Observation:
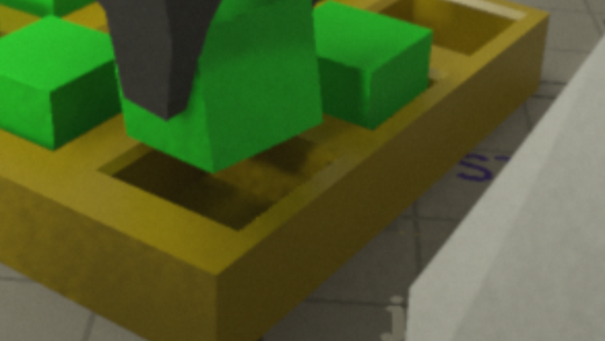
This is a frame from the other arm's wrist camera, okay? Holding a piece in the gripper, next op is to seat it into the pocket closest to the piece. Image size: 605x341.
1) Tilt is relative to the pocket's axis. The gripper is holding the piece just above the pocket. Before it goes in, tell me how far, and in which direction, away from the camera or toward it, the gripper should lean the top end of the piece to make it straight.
5 degrees, toward the camera
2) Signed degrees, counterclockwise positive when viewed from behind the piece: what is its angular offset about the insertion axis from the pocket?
-13
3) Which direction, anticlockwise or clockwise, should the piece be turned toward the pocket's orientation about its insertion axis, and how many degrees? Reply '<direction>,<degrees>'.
anticlockwise,13
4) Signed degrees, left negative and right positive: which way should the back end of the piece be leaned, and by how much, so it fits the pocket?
+7°
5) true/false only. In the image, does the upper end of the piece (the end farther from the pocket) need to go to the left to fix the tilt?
false
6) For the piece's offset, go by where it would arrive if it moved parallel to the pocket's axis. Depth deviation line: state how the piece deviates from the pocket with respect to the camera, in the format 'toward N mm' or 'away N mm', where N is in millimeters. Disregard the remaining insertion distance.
away 5.9 mm
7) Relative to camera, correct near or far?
Near
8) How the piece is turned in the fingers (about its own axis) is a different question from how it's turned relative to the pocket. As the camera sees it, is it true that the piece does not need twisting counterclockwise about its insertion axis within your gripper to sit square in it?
No
